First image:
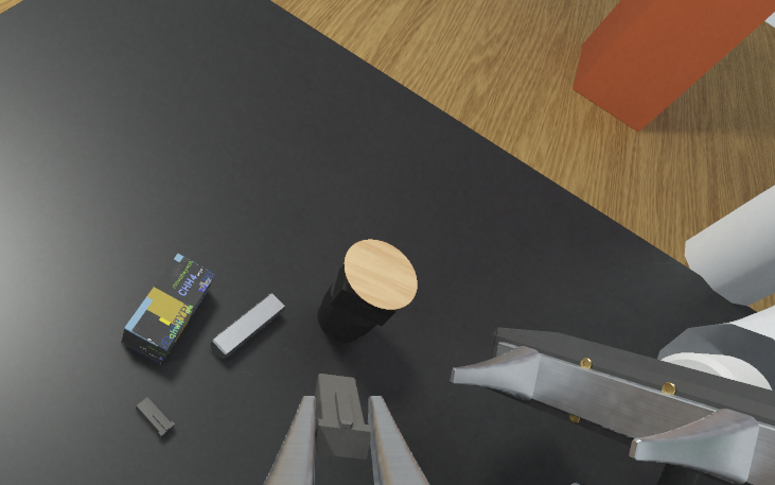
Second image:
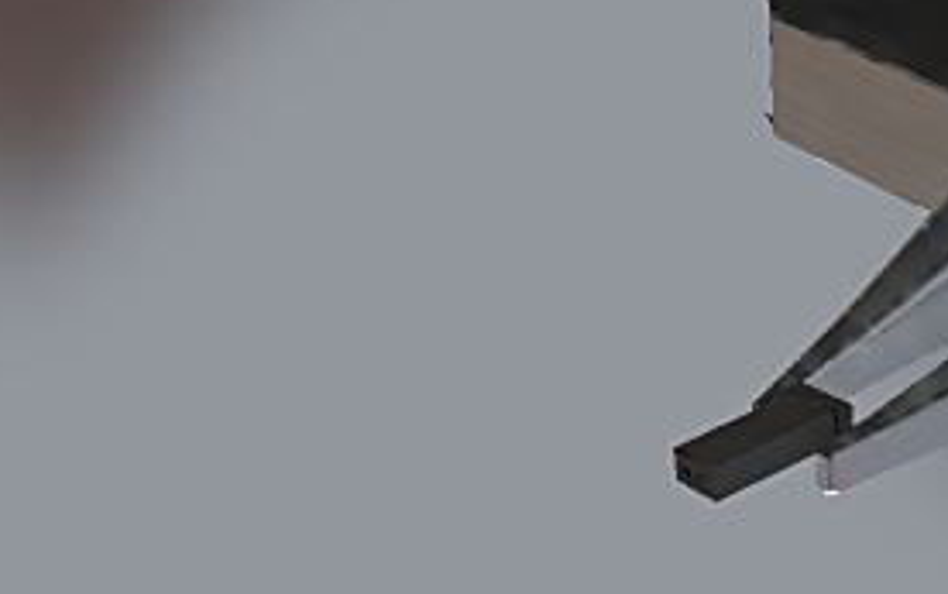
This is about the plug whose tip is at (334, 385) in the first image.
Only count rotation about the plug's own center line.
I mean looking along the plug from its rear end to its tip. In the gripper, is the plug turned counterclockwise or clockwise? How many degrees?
Clockwise, 10°
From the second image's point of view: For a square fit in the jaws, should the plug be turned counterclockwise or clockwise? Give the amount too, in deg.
Clockwise, 10°
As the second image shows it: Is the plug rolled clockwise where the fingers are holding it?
No
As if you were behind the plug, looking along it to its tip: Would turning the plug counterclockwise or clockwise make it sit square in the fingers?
Counterclockwise
